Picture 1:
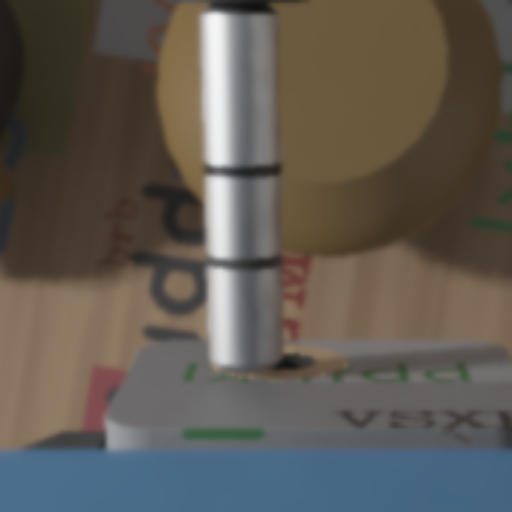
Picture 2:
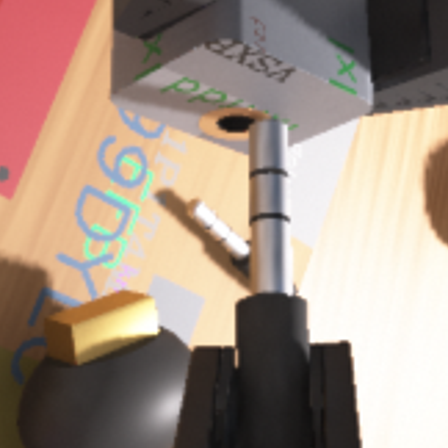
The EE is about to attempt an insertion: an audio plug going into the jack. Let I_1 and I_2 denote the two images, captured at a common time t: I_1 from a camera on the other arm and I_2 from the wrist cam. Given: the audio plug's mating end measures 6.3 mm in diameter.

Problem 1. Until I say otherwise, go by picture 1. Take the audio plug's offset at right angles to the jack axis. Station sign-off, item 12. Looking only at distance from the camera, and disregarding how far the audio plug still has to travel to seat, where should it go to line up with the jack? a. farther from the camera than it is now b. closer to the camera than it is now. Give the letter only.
a
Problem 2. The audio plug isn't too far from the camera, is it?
No, it isn't.
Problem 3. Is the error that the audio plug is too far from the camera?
No
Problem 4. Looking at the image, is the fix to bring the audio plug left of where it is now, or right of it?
The fix is to bring it right.
